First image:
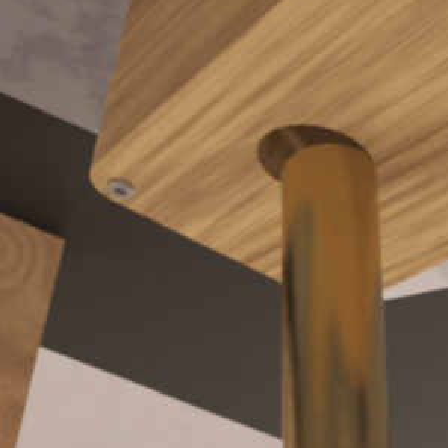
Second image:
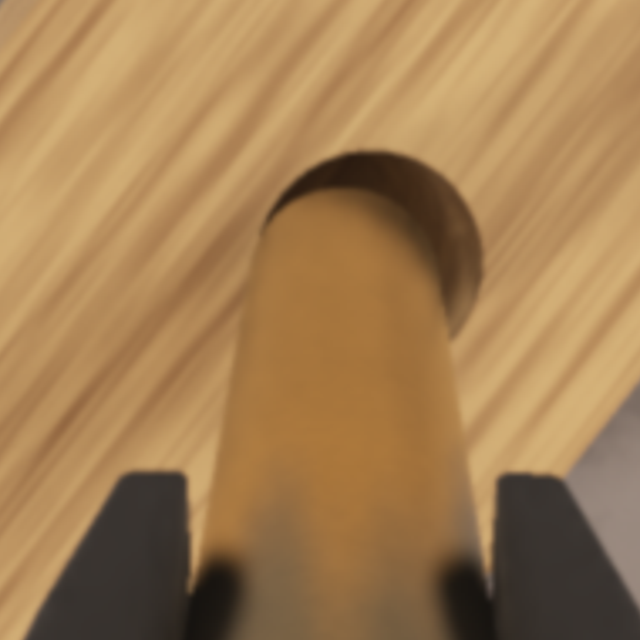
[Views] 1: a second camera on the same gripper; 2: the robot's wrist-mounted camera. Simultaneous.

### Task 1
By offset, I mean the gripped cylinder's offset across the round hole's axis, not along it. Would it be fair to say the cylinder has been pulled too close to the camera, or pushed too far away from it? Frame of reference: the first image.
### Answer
pulled
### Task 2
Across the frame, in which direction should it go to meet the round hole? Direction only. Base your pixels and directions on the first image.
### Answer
left
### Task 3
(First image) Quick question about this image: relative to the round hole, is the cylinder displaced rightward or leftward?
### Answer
It's displaced rightward.
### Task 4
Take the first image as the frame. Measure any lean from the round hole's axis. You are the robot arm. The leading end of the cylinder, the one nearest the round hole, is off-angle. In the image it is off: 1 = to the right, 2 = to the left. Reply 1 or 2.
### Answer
2
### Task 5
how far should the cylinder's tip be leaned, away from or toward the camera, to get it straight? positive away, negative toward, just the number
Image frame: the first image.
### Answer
-6.5°
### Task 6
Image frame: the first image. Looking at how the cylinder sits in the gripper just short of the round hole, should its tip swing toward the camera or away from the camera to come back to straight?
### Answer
Its tip should swing 6.5° toward the camera.
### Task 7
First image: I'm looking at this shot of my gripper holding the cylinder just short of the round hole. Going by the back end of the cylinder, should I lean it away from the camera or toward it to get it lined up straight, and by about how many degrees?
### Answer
Away from the camera, 6.5°
